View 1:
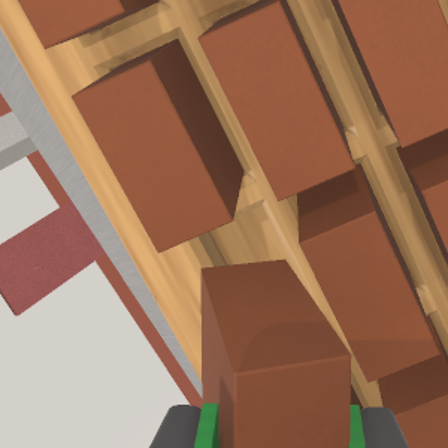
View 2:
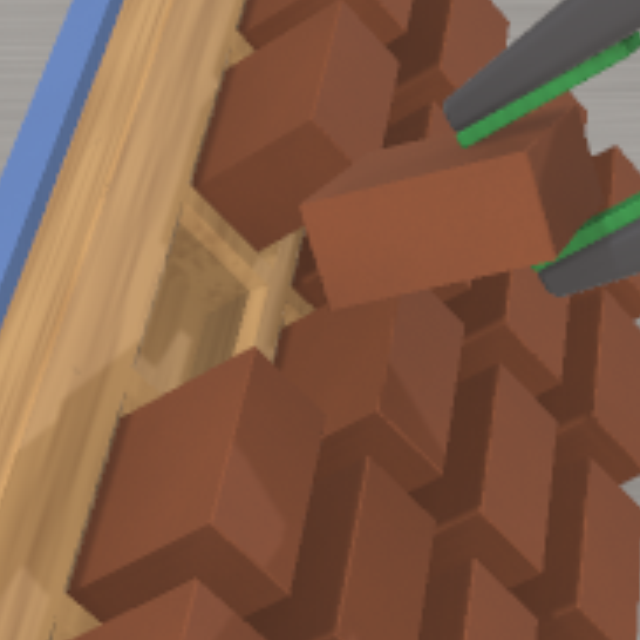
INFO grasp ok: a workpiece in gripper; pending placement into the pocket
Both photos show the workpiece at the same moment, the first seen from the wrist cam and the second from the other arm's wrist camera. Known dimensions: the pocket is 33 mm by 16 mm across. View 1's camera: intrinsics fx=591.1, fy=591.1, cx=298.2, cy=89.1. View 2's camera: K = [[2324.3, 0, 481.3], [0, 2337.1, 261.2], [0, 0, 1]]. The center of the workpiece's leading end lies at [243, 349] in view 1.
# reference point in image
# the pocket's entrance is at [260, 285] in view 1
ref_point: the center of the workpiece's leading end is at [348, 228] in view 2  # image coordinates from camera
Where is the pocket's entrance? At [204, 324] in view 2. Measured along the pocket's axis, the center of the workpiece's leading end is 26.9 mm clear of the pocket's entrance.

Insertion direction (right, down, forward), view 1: [-0.01, -0.22, 0.98]
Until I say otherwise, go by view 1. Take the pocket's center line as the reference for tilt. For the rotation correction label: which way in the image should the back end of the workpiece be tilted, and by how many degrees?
Left, 15°
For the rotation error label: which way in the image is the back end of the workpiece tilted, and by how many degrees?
Right, 15°
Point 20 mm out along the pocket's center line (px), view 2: [308, 266]
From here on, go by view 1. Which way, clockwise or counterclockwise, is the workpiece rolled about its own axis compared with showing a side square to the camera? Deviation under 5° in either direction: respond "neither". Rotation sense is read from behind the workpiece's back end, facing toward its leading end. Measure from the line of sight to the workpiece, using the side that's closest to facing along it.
Clockwise
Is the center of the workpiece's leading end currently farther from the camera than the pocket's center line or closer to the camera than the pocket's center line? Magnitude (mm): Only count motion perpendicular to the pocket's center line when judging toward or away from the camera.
Closer, 3.2 mm
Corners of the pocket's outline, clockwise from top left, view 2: [188, 216], [259, 285], [220, 437], [143, 366]
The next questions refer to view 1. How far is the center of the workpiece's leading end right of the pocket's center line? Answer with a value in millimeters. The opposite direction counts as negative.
-1.9
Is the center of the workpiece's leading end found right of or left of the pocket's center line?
Left
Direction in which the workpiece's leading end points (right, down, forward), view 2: [-0.93, 0.21, 0.30]
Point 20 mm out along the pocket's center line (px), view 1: [255, 342]
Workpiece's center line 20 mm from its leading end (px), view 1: [270, 420]
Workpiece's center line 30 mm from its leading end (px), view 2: [547, 181]
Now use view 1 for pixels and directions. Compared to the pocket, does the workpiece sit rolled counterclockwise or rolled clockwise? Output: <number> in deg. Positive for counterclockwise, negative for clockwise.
-26
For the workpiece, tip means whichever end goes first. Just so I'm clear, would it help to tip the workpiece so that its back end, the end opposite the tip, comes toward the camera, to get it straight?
No
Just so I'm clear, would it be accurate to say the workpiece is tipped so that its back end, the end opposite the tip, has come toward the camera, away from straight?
Yes
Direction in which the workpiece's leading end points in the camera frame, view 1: [-0.28, -0.10, 0.95]
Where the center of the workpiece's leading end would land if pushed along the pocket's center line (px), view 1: [253, 271]
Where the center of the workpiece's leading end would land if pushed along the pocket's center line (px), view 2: [208, 306]
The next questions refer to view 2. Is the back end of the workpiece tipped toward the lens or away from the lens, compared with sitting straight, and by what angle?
Away from the lens, 8°
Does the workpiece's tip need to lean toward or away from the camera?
It needs to lean away from the camera.
